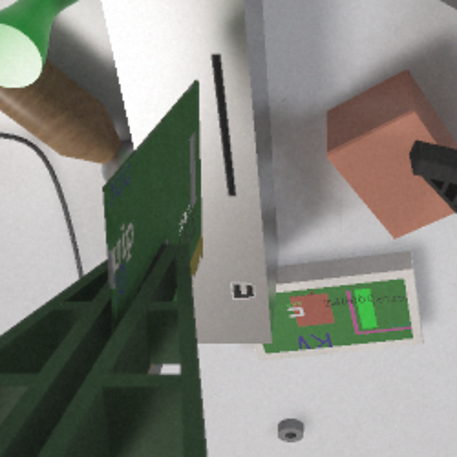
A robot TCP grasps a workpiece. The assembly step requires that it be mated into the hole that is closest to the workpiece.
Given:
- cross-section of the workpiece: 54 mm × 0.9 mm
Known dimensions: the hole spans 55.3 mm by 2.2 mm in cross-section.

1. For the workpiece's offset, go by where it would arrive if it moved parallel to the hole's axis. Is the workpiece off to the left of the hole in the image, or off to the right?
It's off to the left.
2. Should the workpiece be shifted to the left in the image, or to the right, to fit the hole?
It should be shifted to the right.
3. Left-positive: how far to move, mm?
-4.9 mm
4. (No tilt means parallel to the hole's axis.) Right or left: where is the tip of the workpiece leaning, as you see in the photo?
right
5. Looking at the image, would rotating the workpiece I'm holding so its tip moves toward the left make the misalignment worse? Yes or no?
No
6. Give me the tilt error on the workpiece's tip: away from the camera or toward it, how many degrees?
Away from the camera, 20°
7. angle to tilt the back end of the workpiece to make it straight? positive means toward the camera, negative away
-20°
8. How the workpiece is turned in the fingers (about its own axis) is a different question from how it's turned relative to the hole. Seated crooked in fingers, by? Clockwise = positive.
+2°
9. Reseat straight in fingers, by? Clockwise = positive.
-2°
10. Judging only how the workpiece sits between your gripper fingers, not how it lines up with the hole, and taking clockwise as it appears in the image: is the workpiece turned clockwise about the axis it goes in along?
Yes
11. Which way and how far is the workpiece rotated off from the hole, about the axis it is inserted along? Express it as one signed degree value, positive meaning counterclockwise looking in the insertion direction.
-2°
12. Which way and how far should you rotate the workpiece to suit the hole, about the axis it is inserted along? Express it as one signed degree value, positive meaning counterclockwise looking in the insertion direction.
+2°
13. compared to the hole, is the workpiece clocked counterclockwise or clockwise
clockwise
